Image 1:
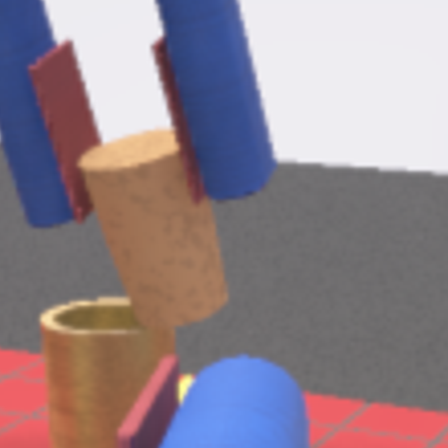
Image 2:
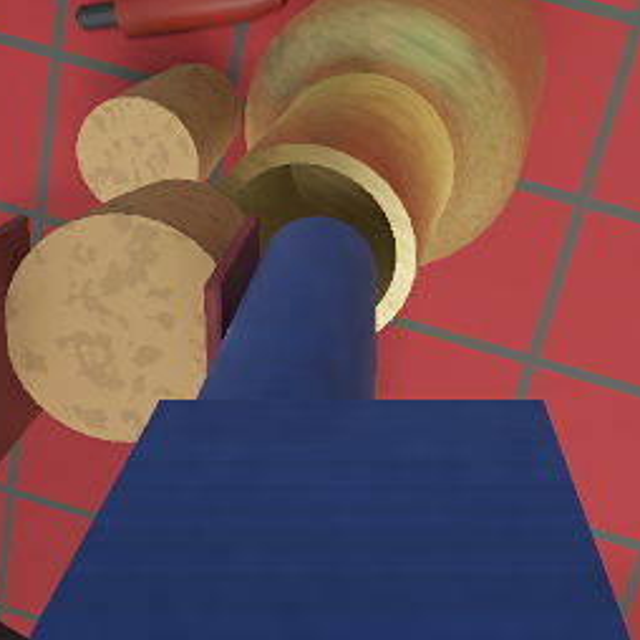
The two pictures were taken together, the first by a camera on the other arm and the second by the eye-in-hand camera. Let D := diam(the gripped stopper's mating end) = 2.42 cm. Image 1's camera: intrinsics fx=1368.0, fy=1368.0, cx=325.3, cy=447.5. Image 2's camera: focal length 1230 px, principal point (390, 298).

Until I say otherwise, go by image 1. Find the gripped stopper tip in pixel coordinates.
(182, 307)
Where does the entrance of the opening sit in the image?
(107, 316)
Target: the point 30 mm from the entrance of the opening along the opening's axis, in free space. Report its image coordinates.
(100, 185)
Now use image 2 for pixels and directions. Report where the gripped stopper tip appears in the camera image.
(179, 255)
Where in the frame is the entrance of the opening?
(308, 249)
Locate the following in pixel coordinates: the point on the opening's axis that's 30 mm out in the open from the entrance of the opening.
(245, 345)
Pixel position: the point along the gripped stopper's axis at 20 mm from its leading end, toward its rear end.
(152, 290)
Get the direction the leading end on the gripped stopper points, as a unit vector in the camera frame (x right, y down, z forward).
[0.00, -0.25, 0.97]
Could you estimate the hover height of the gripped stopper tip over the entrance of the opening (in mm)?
2.8
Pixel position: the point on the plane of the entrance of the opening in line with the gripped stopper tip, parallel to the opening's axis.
(186, 248)
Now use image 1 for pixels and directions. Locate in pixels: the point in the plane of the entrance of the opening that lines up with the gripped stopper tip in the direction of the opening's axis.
(182, 319)
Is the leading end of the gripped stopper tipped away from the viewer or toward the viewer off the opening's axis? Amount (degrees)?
6.2° away
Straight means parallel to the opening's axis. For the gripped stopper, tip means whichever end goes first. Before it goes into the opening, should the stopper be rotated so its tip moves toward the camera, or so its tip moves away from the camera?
It should be rotated so its tip moves toward the camera.
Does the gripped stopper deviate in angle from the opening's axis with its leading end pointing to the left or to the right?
Right
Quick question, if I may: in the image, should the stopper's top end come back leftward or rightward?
It should come back 13.0° rightward.
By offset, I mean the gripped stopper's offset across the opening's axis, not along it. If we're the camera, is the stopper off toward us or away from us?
toward us
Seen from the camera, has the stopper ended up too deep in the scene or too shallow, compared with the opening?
Too shallow
